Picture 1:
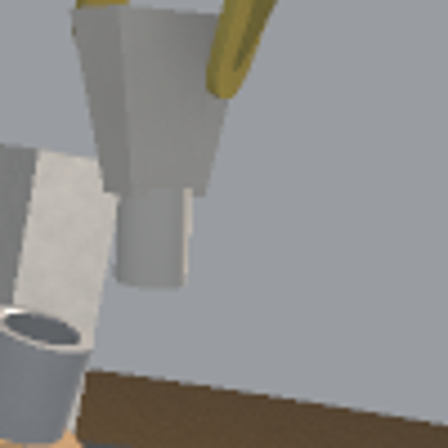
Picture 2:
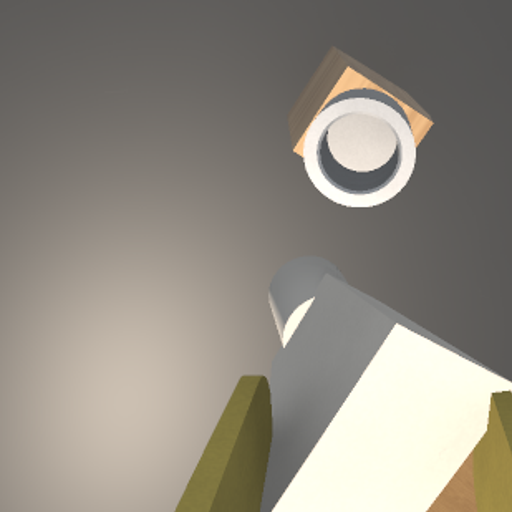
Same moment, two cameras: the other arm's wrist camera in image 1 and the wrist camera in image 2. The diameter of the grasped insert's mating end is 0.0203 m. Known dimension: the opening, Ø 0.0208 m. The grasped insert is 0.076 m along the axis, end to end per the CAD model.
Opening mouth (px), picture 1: (40, 327)
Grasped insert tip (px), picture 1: (150, 282)
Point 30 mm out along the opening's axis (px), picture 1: (72, 221)
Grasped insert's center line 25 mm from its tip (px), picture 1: (154, 194)
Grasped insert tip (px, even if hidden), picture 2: (306, 291)
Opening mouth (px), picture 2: (359, 153)
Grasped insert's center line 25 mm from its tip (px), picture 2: (325, 331)
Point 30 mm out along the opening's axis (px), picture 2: (354, 179)
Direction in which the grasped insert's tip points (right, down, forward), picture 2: [-0.27, -0.37, 0.89]
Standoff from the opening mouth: 14.0 mm
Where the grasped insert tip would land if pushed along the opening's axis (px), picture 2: (312, 272)
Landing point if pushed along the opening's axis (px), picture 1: (135, 327)
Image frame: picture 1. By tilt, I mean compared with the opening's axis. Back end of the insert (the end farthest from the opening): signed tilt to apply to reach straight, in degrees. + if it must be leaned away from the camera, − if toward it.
-5°
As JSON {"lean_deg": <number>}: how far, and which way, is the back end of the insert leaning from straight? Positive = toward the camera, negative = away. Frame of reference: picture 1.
{"lean_deg": -5}
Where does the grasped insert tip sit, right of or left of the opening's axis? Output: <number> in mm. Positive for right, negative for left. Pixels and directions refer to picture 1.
24.7
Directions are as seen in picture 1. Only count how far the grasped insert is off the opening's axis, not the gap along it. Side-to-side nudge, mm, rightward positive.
-24.7 mm
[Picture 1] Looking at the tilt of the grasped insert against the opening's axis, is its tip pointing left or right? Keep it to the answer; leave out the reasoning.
Right
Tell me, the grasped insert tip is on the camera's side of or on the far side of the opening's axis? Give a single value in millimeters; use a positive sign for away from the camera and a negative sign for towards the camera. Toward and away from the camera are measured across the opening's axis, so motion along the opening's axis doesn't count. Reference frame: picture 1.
26.1
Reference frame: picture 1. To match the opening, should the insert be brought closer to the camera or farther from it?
Closer
